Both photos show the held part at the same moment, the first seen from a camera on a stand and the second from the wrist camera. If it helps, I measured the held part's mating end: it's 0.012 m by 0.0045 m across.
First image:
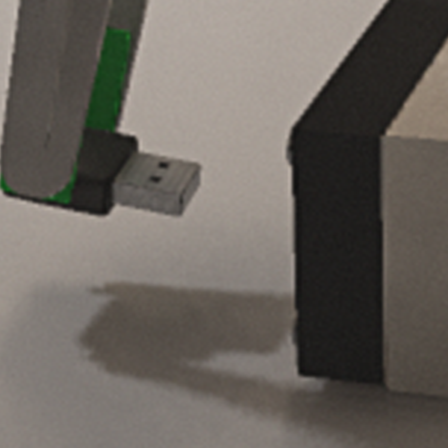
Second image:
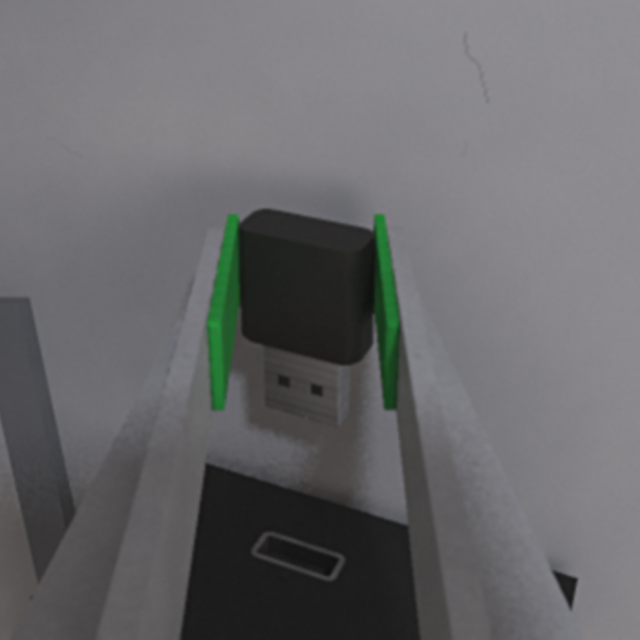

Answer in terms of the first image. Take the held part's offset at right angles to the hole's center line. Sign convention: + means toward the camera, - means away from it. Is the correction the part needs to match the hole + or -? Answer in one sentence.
The correction is -.

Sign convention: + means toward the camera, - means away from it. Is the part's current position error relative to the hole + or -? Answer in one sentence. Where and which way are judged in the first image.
The error is +.

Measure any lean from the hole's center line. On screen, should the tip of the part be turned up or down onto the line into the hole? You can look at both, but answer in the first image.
up

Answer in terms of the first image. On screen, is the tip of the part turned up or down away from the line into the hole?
down

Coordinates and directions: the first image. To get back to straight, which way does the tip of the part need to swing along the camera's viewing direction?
Toward the camera

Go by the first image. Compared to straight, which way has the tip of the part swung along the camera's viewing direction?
Away from the camera

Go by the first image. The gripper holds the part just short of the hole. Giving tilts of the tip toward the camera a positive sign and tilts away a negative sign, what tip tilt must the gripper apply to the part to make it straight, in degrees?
+5°
